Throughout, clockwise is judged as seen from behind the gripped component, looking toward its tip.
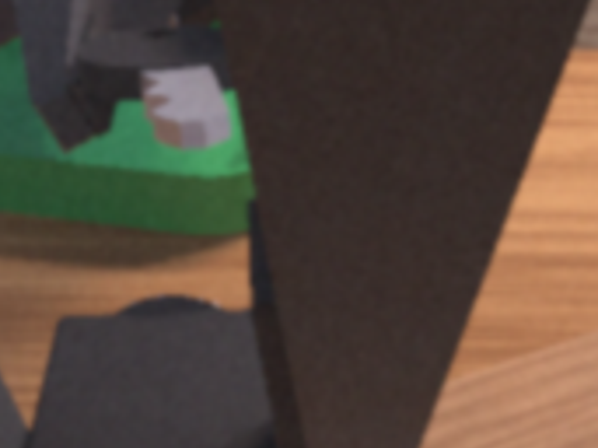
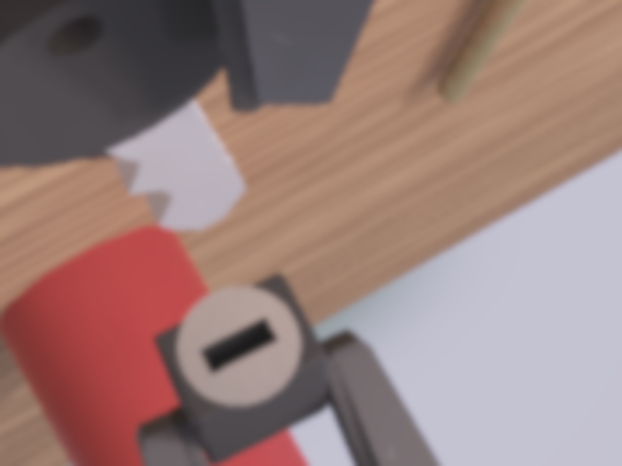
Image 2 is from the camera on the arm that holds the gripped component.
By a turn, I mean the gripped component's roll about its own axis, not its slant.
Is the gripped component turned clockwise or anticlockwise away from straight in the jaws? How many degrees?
26° anticlockwise
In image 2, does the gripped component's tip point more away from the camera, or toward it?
away
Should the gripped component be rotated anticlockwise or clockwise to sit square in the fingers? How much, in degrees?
26° clockwise
